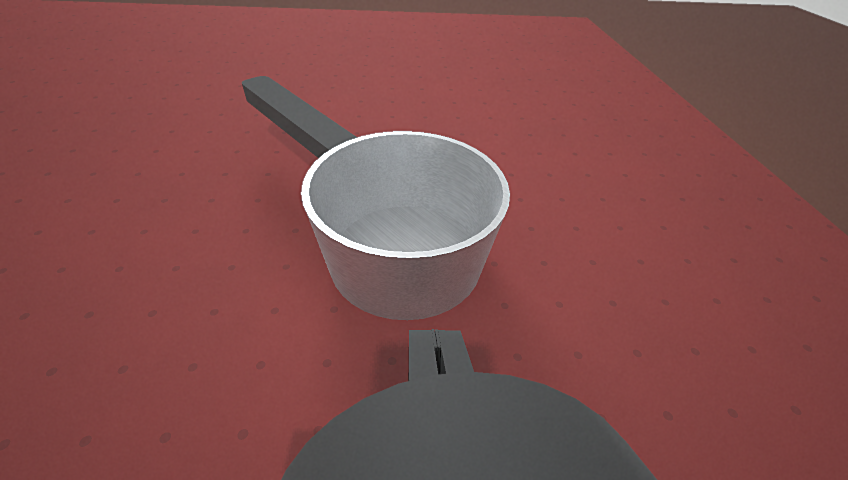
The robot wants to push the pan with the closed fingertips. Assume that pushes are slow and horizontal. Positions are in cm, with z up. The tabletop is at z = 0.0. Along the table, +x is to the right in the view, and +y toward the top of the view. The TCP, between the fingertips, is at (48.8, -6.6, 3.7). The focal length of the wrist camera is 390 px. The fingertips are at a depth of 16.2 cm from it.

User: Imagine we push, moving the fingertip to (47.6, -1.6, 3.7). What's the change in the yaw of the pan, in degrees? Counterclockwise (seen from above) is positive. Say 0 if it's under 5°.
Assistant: 0

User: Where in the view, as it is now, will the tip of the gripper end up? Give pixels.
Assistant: (410, 261)

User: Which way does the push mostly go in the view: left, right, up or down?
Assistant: up

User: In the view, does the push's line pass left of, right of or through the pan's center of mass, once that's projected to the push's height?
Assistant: Through it

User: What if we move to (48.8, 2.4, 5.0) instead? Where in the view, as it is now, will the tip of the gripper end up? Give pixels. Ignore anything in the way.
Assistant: (432, 193)

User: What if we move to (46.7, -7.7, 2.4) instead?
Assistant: (383, 388)
